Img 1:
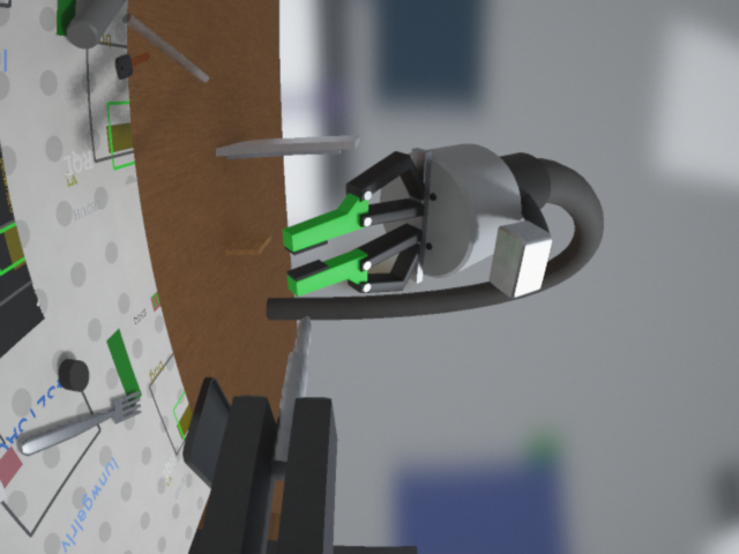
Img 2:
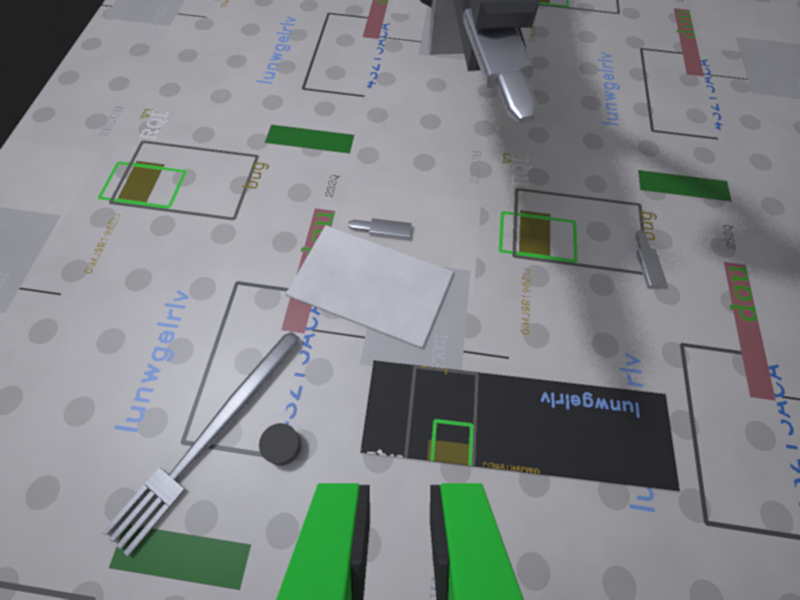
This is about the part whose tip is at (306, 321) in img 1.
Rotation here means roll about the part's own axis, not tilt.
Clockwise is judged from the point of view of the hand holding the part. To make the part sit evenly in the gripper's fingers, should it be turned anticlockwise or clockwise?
anticlockwise
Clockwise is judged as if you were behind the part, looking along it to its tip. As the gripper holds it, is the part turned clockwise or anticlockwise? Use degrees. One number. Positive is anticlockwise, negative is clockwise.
-8.5
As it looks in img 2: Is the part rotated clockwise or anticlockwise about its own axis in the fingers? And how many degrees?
anticlockwise, 8.5°
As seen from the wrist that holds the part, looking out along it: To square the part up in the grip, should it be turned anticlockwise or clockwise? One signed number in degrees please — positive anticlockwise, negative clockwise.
8.5
